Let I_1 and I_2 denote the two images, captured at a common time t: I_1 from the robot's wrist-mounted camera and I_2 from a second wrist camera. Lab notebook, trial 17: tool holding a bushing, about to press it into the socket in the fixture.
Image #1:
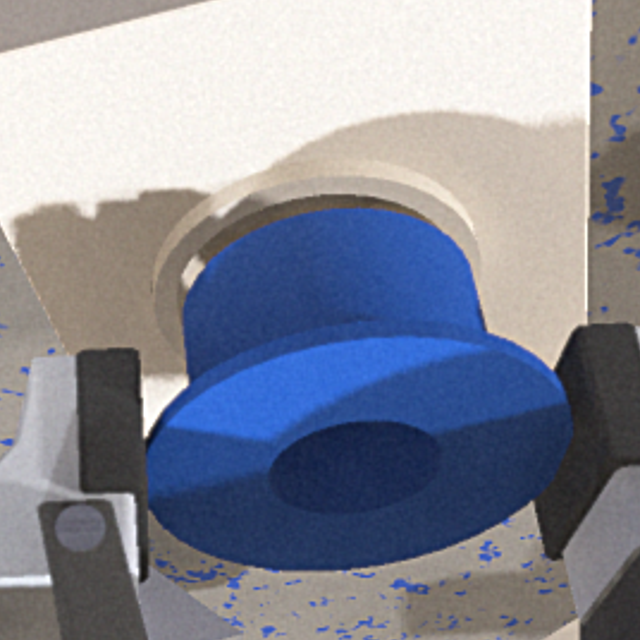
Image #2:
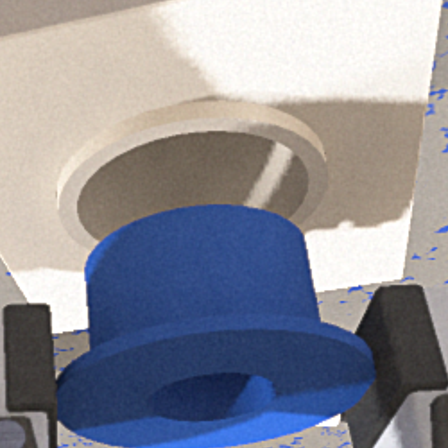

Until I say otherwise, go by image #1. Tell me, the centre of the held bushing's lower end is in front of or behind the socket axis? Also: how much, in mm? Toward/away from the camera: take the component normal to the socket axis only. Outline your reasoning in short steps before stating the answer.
Image #1: leading end at (327, 309), socket at (316, 294)
Image #2: leading end at (194, 265), socket at (191, 201)
Let g be the gap along the axis, d the offset away from image #1's camera, and s the offset to the right in image #1
s ≈ 0.9 mm
In image #1 it looks 1.9 mm out along the axis: 0.77 g + 0.63 d = 1.9
In image #2 it looks 9.4 mm out along the axis: 0.85 g - 0.53 d + 0.01 s = 9.4
Solving: g = 7.3 mm, d = -6.0 mm
Answer: In front, 6.0 mm
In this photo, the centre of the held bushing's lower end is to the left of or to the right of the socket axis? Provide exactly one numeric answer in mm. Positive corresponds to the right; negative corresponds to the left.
+0.9
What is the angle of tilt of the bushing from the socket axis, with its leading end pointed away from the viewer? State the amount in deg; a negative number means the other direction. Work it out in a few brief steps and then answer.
Leading end at (327, 309)
20 mm back along its center line: (353, 459)
If it were straight, that would be at (352, 458)
The difference has a component of 1.0 px away from the viewer
At about 5.17 px/mm, that's 1.0 / 5.17 = 0.2 mm
Its tail end leans asin(0.2 / 20) = 1° that way, so its leading end points toward the viewer
Answer: -1
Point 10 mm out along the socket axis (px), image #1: (327, 360)
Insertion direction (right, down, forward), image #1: [-0.06, -0.81, 0.59]
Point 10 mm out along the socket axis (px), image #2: (199, 261)
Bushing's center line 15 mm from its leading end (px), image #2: (206, 357)
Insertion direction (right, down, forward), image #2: [-0.06, -0.91, 0.42]
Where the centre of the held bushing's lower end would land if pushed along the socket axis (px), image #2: (189, 222)
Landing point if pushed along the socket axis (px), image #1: (318, 260)
